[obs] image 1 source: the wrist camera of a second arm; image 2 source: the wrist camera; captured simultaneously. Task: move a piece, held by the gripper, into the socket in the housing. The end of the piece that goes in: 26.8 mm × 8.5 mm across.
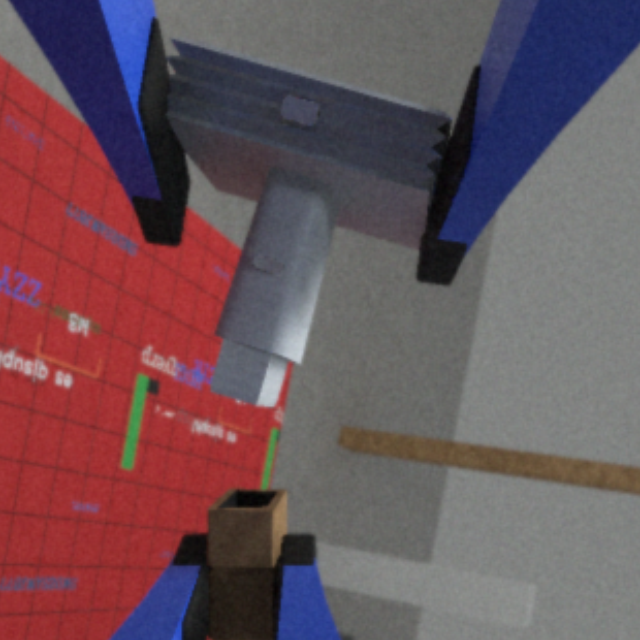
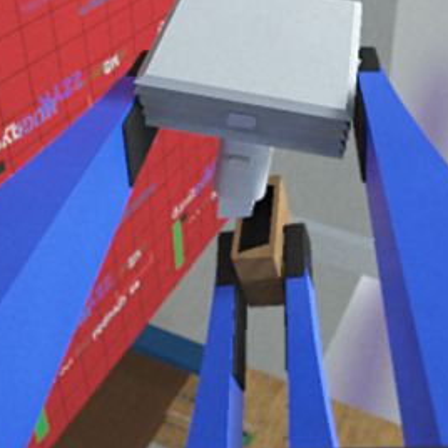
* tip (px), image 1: (245, 400)
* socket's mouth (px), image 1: (250, 498)
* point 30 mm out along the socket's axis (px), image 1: (249, 347)
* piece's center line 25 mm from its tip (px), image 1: (282, 270)
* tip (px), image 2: (241, 185)
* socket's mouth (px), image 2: (257, 214)
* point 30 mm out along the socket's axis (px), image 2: (237, 144)
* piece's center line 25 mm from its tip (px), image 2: (250, 119)
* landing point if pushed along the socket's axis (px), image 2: (255, 230)
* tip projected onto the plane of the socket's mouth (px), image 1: (246, 502)
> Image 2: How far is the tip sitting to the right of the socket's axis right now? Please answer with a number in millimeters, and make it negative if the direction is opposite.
-2
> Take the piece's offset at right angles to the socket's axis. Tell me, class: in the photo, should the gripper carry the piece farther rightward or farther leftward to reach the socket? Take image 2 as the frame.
It should carry it farther rightward.
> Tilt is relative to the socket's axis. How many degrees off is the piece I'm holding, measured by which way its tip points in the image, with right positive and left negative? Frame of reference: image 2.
-16°
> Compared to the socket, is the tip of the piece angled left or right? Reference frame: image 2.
Left.
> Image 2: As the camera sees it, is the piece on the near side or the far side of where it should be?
the near side
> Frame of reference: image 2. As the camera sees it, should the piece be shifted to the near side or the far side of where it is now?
the far side
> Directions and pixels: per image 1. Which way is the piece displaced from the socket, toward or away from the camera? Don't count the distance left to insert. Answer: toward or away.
toward
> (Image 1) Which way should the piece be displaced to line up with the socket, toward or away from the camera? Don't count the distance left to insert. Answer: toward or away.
away
